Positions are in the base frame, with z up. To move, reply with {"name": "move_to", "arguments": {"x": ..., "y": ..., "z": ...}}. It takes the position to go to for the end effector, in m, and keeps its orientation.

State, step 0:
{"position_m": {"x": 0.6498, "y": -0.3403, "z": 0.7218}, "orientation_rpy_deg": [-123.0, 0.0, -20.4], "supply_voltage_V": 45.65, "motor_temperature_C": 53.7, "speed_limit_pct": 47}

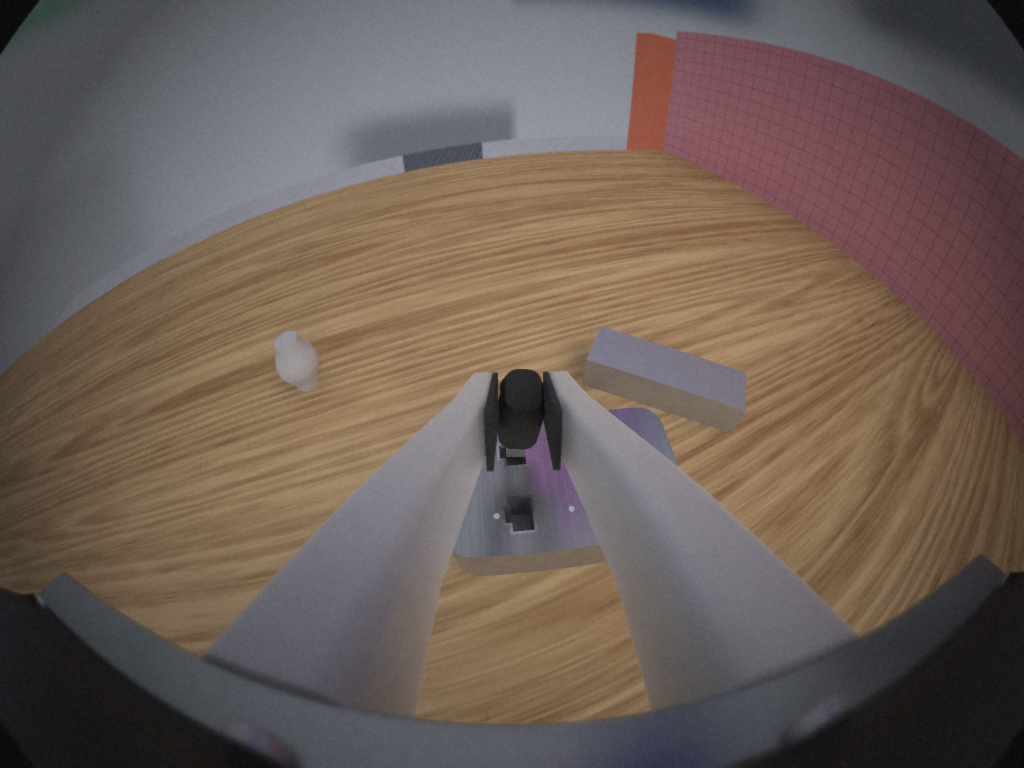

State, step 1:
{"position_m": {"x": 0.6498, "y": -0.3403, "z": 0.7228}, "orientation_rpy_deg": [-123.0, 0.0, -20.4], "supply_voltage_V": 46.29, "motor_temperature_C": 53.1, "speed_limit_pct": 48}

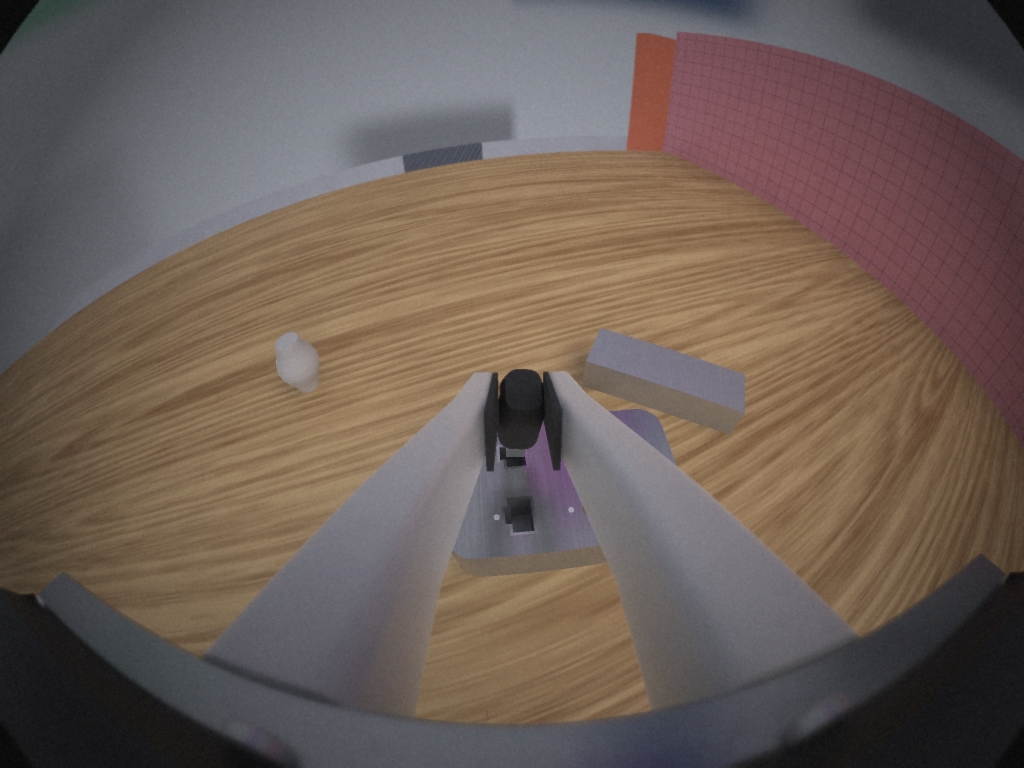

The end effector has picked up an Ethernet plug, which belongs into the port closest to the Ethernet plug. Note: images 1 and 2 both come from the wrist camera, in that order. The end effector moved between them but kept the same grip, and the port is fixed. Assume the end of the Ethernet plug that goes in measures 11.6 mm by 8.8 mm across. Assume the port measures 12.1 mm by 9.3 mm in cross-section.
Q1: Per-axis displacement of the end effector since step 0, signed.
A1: {"x": 0.0000, "y": 0.0000, "z": 0.0010}

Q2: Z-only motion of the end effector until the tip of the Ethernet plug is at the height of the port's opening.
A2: {"name": "move_to", "arguments": {"x": 0.6498, "y": -0.3403, "z": 0.7176}}

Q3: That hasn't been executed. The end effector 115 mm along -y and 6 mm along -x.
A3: {"name": "move_to", "arguments": {"x": 0.6438, "y": -0.4553, "z": 0.7228}}

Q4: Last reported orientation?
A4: [-123.0, 0.0, -20.4]
